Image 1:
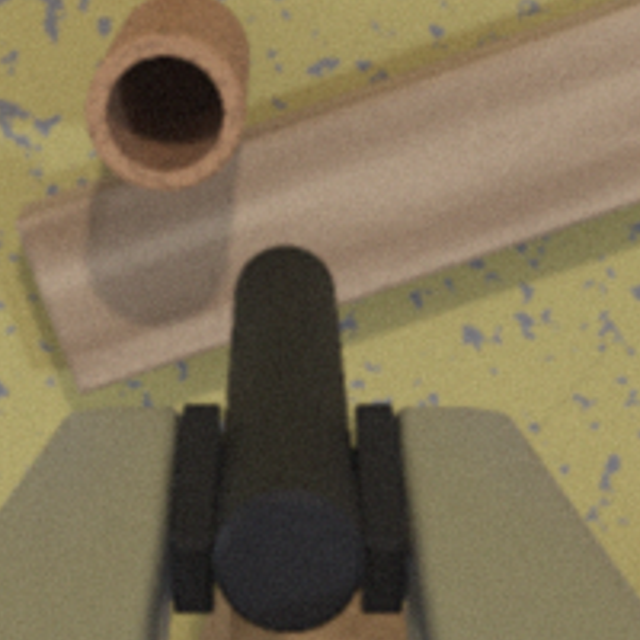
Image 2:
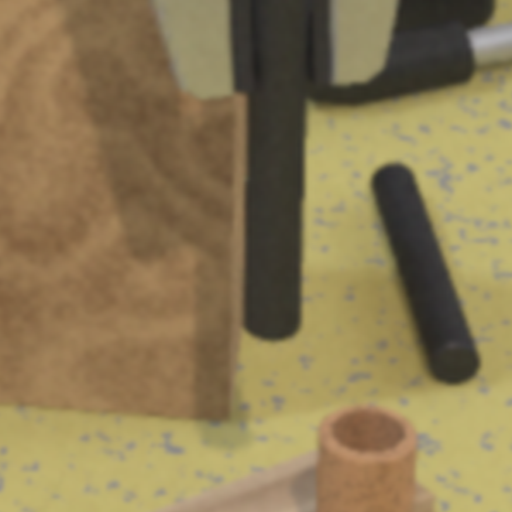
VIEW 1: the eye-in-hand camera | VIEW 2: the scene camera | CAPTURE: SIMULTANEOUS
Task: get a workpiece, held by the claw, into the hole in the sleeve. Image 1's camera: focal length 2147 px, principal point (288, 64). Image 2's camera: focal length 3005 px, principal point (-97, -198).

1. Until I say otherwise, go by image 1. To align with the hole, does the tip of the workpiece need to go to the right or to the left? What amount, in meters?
0.0091 m left

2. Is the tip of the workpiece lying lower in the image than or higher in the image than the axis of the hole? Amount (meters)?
0.0118 m lower

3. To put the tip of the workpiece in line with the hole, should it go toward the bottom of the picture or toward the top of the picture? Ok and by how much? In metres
0.0118 m up
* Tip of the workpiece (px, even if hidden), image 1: (285, 293)
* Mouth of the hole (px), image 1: (165, 113)
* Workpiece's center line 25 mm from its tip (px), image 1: (286, 395)
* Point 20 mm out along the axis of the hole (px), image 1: (149, 164)
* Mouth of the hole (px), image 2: (367, 431)
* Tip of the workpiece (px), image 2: (271, 327)
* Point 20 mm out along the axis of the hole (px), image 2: (373, 295)
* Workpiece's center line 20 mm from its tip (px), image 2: (274, 192)
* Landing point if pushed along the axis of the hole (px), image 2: (270, 387)
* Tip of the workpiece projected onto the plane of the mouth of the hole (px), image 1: (284, 263)
